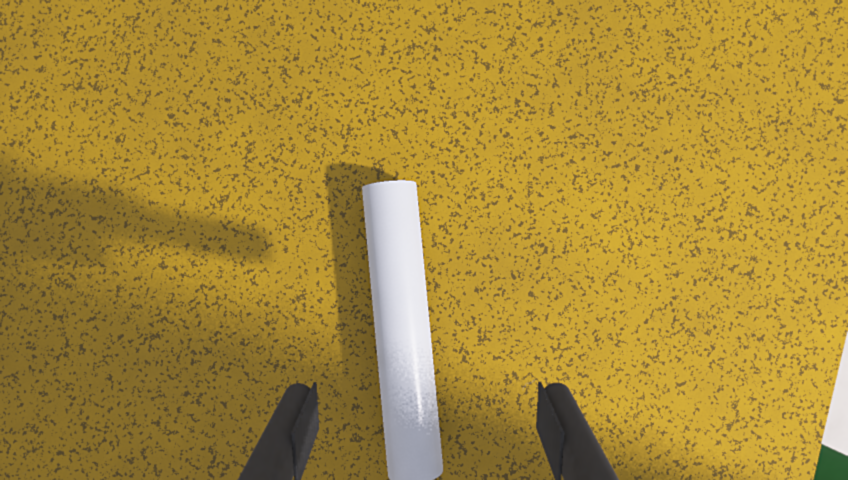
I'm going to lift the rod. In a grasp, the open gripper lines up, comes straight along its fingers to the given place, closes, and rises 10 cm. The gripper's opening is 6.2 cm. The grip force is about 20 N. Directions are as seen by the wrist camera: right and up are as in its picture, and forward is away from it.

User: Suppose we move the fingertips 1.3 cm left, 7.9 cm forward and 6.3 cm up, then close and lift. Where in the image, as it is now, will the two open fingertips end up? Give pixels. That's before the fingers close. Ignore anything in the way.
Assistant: [327, 203] and [467, 203]

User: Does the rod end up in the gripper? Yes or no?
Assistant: No

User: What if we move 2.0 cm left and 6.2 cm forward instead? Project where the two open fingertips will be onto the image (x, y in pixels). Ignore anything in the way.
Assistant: [301, 354] and [453, 354]

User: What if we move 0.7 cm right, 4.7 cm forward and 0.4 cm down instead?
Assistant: [361, 374] and [525, 373]

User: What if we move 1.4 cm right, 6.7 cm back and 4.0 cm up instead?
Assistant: [317, 287] and [731, 286]

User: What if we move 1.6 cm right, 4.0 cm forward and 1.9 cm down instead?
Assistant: [386, 421] and [557, 421]

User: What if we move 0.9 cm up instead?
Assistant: [318, 373] and [536, 372]

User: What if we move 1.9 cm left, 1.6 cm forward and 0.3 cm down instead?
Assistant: [268, 397] and [465, 396]

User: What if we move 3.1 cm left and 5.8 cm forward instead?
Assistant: [271, 356] and [426, 356]

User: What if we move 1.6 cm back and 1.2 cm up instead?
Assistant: [304, 380] and [551, 379]
